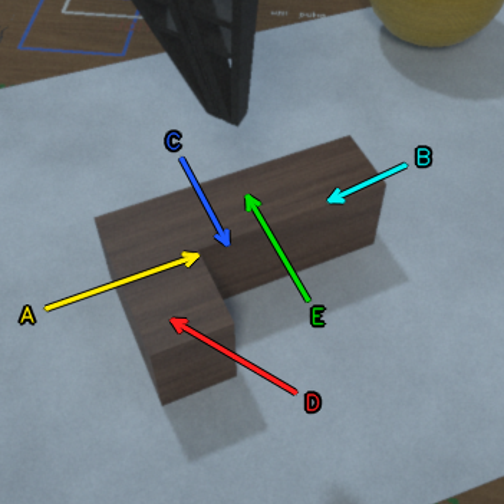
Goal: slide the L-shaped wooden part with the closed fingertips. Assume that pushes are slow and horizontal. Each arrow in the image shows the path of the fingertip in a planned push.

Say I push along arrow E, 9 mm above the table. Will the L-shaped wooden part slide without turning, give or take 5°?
No

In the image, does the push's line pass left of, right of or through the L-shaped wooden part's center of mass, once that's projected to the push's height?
Right of it

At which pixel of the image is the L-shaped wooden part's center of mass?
(229, 253)
